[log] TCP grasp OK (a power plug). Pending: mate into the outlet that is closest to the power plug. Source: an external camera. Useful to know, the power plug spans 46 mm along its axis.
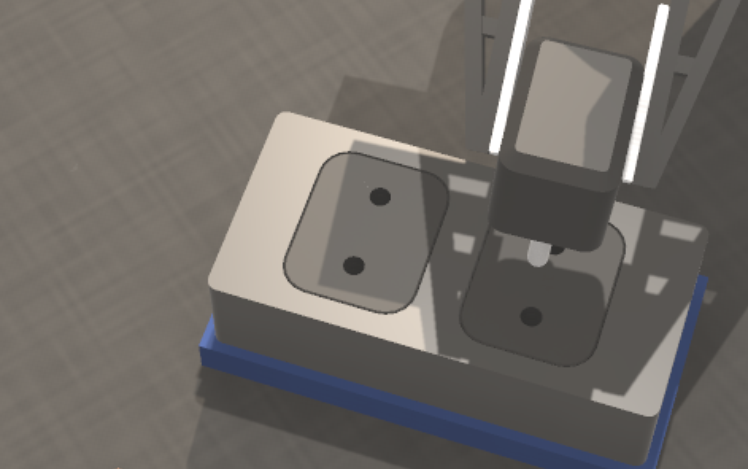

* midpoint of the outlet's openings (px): (543, 280)
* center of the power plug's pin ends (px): (546, 220)
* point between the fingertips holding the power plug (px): (560, 168)
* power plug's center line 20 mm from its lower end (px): (558, 172)
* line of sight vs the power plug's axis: 30°
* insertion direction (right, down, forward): [0.03, 0.53, 0.85]
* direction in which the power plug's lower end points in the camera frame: [-0.02, 0.51, 0.86]
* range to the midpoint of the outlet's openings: 46.1 cm
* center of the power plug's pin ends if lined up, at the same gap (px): (550, 227)
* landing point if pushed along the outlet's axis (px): (539, 273)
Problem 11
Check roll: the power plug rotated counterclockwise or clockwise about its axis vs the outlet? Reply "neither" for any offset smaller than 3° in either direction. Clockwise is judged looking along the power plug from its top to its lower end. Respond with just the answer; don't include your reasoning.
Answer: counterclockwise
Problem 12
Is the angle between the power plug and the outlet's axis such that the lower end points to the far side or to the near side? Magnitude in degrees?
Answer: 1° to the far side
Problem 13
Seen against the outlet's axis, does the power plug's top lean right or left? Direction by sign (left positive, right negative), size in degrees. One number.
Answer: -3
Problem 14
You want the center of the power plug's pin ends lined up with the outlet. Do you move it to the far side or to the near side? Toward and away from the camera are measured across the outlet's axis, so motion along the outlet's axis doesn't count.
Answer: near side
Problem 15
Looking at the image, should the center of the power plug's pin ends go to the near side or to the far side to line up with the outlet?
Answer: near side
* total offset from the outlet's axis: 1.9 mm
